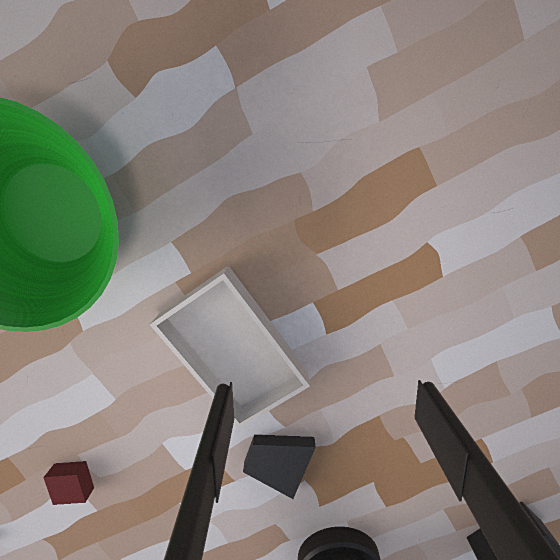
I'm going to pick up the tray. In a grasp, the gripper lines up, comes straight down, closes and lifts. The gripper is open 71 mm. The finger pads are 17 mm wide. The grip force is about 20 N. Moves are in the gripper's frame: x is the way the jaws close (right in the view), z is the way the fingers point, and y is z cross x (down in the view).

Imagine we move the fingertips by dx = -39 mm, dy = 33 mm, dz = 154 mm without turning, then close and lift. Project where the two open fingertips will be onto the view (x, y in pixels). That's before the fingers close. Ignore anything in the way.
[212, 323] and [298, 322]

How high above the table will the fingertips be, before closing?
22 mm

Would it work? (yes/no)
yes
